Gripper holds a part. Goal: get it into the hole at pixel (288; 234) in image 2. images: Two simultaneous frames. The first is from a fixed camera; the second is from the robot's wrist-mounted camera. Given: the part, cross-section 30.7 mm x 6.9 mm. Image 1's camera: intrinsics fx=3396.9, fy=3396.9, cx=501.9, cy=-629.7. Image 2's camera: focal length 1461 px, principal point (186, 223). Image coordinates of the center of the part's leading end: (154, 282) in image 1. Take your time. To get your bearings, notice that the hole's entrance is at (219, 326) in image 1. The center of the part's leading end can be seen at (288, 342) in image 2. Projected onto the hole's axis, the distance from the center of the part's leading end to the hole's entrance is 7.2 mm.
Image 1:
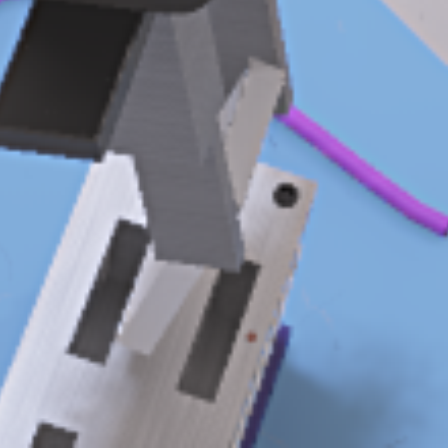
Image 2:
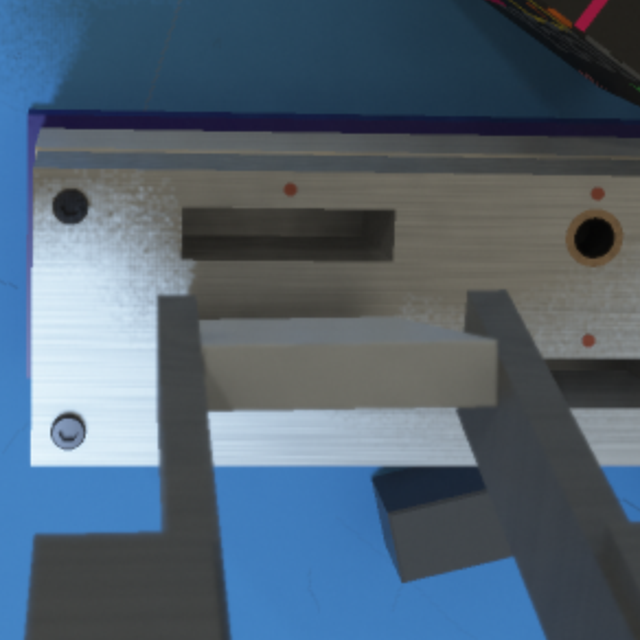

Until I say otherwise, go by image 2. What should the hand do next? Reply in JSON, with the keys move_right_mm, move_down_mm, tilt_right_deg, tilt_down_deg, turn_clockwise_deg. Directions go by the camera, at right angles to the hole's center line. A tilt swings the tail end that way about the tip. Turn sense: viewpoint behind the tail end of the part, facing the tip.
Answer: {"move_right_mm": 0.9, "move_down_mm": -14.6, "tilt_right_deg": 2, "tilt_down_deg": 10, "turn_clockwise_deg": 2}
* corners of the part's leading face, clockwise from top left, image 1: (160, 211), (192, 224), (148, 356), (115, 343)
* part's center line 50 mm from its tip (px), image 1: (231, 157)
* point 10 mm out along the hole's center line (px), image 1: (226, 301)
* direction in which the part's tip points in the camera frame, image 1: [-0.36, 0.65, 0.67]
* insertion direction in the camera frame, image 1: [-0.19, 0.68, 0.70]
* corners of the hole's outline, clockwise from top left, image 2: (182, 207), (395, 209), (393, 262), (181, 260)
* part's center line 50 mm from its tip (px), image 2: (337, 368)
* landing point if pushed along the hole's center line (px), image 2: (281, 331)
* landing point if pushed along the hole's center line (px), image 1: (150, 300)
